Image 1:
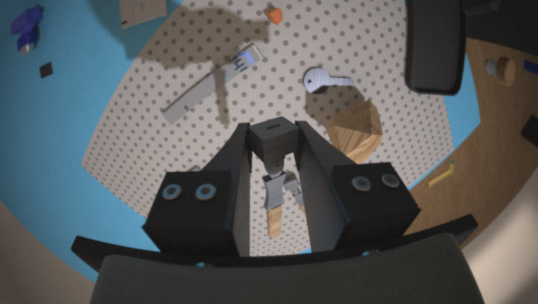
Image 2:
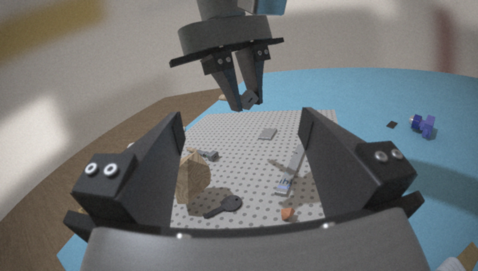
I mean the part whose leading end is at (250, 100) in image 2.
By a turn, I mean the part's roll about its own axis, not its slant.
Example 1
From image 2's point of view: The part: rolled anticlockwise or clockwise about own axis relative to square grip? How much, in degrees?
Anticlockwise, 29 degrees
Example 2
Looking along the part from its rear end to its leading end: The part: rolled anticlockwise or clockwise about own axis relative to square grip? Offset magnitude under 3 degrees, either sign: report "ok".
Clockwise
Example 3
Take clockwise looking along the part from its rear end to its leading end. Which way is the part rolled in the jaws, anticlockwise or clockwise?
Clockwise
